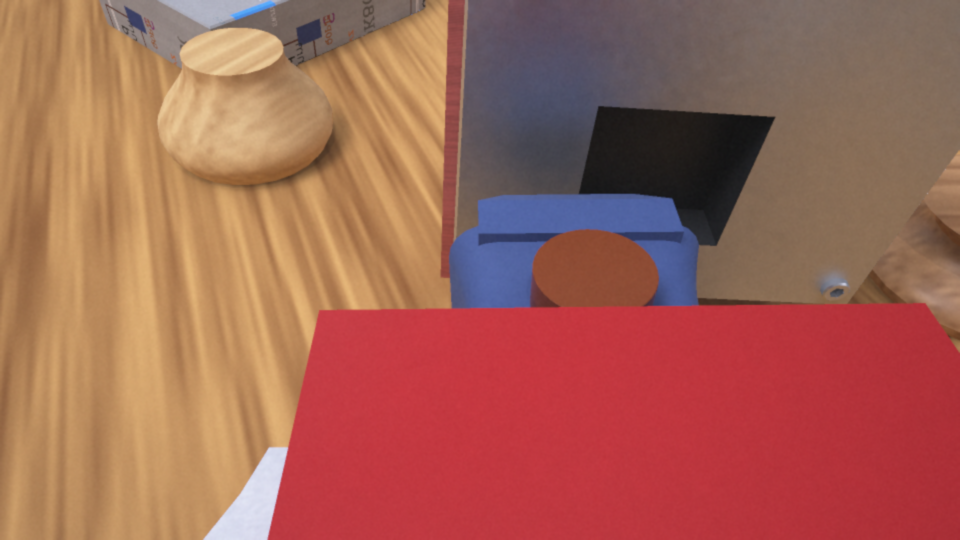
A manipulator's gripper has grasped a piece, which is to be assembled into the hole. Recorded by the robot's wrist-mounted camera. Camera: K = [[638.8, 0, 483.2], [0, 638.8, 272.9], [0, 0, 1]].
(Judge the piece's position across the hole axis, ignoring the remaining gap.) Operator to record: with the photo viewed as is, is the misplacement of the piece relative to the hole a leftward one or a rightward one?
Leftward
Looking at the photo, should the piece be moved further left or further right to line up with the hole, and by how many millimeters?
Further right, 18.1 mm
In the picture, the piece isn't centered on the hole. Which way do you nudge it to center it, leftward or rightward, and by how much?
Rightward, 18.1 mm
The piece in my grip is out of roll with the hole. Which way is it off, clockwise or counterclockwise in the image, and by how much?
Counterclockwise, by 4°.
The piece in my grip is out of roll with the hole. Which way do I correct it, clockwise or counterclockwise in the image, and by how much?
Clockwise, by 4°.
